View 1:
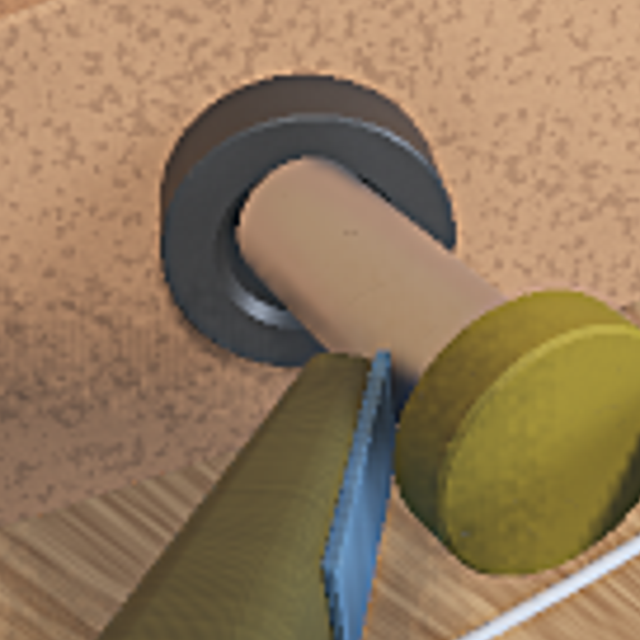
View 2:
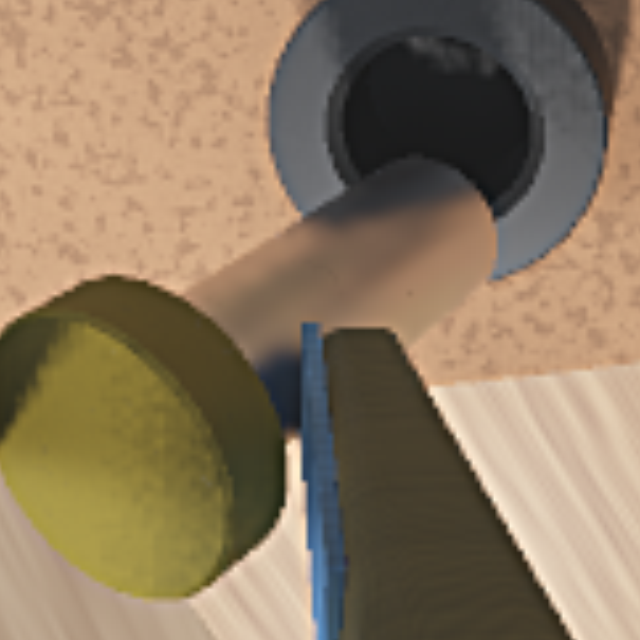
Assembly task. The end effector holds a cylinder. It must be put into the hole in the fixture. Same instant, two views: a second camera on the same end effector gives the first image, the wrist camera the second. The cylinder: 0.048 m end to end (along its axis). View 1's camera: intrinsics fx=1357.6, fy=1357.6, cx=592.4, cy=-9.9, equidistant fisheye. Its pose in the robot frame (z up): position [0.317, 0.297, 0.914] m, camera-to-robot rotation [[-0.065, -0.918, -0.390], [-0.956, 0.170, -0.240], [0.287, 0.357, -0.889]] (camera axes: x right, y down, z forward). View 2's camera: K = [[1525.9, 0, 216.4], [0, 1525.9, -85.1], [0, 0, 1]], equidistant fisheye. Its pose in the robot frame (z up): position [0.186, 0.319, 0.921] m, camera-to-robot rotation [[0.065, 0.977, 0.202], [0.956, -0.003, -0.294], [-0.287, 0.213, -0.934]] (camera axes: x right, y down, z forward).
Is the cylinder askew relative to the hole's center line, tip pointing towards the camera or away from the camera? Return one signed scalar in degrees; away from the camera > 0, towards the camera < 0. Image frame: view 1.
0
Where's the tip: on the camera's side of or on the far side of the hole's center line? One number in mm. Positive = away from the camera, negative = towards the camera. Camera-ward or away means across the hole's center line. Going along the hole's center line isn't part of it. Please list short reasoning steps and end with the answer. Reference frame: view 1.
View 1: tip at (294, 215), hole at (310, 250)
View 2: tip at (438, 222), hole at (433, 133)
Let g be the gap along the axis, d the offset away from view 1's camera, and s the offset to the right in view 1
s ≈ -0.9 mm
In view 1 it looks -4.0 mm out along the axis: 0.53 g + 0.84 d = -4.0
In view 2 it looks 7.5 mm out along the axis: 0.38 g - 0.85 d + 0.37 s = 7.5
Solving: g = 4.1 mm, d = -7.4 mm
=> -7.4
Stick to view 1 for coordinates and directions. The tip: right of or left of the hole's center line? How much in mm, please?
0.9 mm left
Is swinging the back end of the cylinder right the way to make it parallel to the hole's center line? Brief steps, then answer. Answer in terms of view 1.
Tip at (294, 215)
30 mm back along its center line: (444, 352)
If it were straight, that would be at (329, 389)
The difference has a component of 120.8 px right
At about 11.5 px/mm, that's 120.8 / 11.5 = 10.5 mm
Its back end leans asin(10.5 / 30) = 20° that way, so its tip points left
=> no
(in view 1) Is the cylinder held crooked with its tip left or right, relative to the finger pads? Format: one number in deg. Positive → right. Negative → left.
-37
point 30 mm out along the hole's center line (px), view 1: (347, 421)
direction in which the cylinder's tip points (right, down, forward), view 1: [-0.60, -0.27, 0.75]
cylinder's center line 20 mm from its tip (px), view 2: (320, 308)
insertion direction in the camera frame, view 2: [0.29, -0.21, 0.93]
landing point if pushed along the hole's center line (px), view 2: (445, 205)
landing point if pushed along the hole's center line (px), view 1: (290, 195)
